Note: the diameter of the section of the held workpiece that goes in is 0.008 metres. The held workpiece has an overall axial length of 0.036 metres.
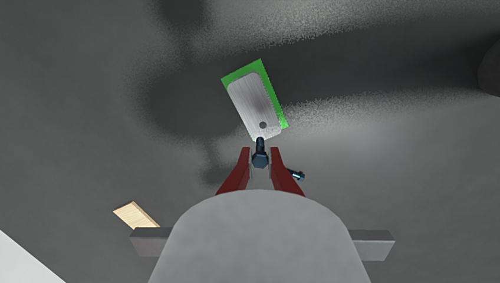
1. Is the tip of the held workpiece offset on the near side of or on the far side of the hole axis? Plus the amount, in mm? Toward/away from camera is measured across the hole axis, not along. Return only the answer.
0 mm
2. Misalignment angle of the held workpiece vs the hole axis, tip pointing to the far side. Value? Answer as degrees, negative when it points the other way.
-3
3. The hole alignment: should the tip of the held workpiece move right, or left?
right
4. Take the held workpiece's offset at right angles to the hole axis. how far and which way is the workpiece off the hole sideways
3 mm left
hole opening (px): [262, 125]
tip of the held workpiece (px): [260, 140]
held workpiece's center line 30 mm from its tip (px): [260, 158]
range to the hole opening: 21.1 cm
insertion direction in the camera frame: [0.03, -0.45, 0.89]
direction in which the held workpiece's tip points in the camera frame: [0.02, -0.50, 0.87]
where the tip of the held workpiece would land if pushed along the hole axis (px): [260, 125]
